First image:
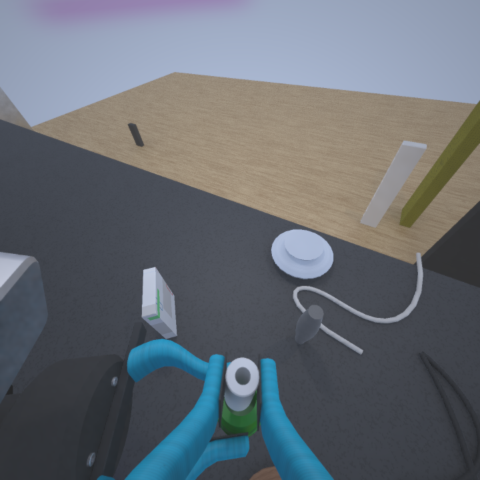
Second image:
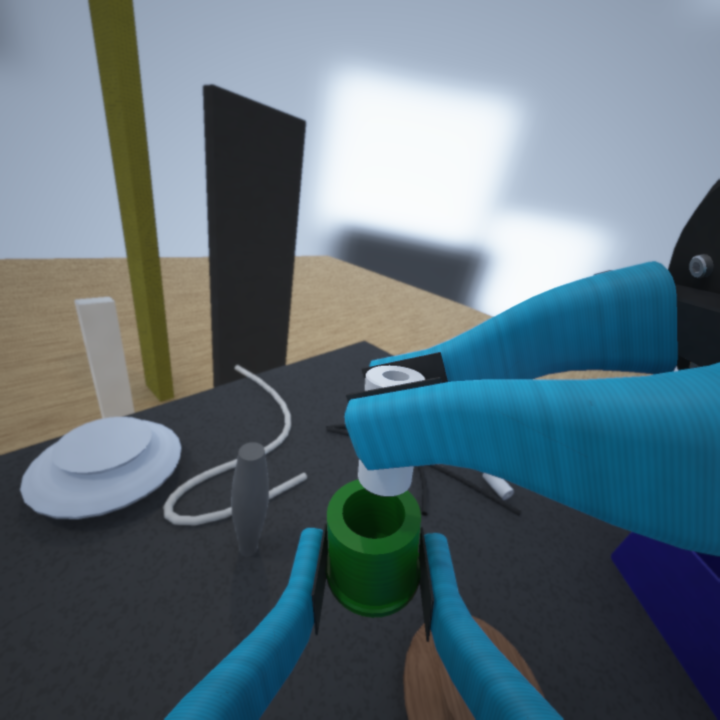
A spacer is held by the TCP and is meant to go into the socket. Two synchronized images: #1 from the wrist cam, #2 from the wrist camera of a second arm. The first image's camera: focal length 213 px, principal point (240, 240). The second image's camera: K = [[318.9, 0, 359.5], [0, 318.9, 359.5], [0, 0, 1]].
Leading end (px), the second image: (384, 476)
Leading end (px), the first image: (238, 393)
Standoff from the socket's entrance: 14.6 mm
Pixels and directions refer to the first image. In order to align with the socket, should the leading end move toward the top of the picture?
Yes
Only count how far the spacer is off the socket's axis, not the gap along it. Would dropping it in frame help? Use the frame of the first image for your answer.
No
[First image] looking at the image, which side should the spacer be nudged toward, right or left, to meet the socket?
right
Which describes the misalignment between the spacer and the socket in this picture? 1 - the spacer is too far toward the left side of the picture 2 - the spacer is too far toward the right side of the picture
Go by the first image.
1
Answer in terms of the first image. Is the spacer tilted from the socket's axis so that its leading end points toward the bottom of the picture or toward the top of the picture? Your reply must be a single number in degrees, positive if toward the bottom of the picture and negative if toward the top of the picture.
-4
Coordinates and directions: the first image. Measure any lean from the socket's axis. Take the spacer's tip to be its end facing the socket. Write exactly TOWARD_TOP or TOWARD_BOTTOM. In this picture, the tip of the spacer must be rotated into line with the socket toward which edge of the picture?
TOWARD_BOTTOM
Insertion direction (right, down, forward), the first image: [-0.02, 0.78, 0.63]
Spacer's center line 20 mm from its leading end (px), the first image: (241, 382)
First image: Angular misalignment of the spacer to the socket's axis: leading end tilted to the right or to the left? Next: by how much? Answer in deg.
Left, 3°
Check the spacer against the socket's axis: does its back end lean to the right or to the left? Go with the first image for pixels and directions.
Right
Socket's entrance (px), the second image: (373, 510)
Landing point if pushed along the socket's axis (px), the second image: (383, 515)
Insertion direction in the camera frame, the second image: [0.00, 0.93, 0.37]
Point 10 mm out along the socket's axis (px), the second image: (374, 484)
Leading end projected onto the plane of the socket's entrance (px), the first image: (238, 401)
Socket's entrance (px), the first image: (240, 395)
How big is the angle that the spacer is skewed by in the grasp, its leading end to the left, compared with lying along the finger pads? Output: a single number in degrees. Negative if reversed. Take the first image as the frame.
3
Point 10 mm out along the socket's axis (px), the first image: (240, 389)
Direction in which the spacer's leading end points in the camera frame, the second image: [-0.07, 0.94, 0.33]
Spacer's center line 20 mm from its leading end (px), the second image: (391, 412)
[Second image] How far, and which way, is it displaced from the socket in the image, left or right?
2.9 mm right
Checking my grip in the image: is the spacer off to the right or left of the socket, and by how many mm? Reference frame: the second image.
Right, 2.9 mm
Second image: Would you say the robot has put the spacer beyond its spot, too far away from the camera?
No
